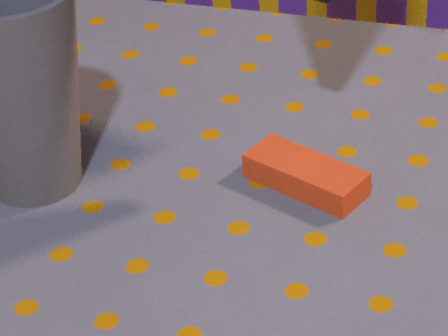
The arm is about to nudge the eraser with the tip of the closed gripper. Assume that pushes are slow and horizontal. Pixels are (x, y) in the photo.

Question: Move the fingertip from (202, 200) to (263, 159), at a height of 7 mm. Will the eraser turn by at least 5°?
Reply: Yes.
